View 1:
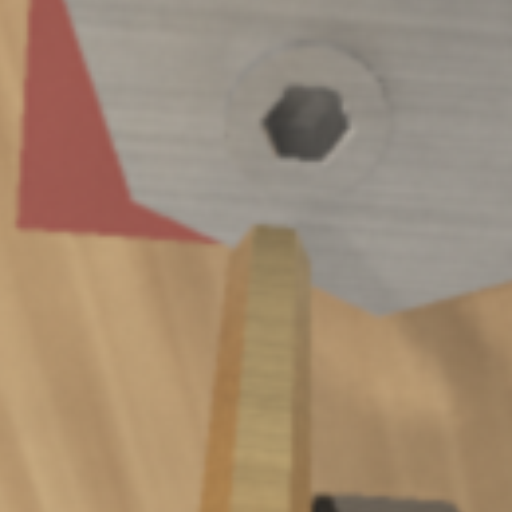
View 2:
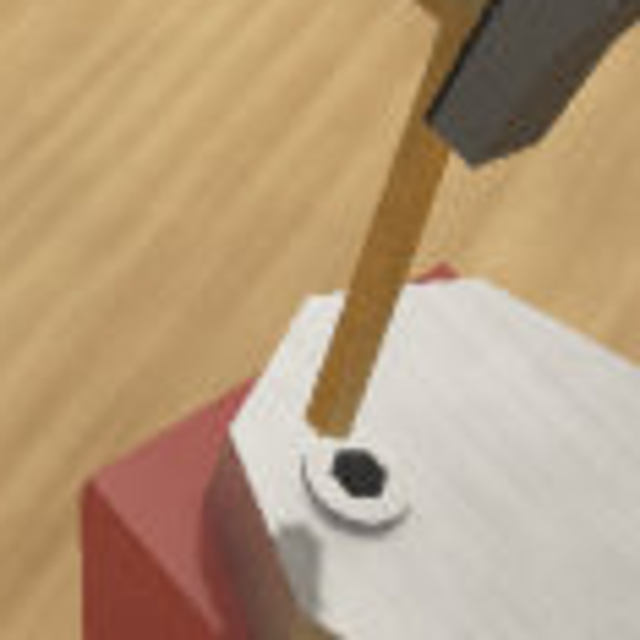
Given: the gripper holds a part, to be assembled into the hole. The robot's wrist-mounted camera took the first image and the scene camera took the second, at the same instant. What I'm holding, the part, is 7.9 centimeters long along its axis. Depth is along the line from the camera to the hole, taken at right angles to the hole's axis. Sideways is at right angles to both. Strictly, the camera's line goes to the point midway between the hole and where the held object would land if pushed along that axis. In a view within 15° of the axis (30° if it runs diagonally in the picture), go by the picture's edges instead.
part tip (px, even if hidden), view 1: (270, 258)
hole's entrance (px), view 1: (306, 126)
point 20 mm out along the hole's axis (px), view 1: (324, 208)
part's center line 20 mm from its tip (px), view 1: (265, 337)
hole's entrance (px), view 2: (359, 472)
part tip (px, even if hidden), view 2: (327, 422)
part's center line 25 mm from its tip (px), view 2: (373, 292)
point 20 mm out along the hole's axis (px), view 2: (397, 385)
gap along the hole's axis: 13 mm
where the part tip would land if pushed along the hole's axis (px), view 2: (303, 480)
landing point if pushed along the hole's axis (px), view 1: (261, 201)

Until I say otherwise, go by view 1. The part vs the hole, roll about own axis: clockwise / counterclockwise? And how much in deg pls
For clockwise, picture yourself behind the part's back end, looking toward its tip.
0°

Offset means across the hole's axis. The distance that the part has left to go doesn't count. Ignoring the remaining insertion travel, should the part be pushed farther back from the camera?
No.

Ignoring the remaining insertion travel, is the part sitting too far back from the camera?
Yes.

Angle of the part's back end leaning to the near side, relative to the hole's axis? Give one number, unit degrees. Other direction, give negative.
+7

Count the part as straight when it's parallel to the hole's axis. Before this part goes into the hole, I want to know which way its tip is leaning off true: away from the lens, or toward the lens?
Away from the lens

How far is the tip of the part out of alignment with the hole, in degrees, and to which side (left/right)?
4 degrees, right

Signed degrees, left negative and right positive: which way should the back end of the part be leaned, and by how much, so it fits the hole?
+4°

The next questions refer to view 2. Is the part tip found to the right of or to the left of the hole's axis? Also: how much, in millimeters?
left, 7 mm

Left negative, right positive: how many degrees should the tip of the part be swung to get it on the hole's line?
-3°

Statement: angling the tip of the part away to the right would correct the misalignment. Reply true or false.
false
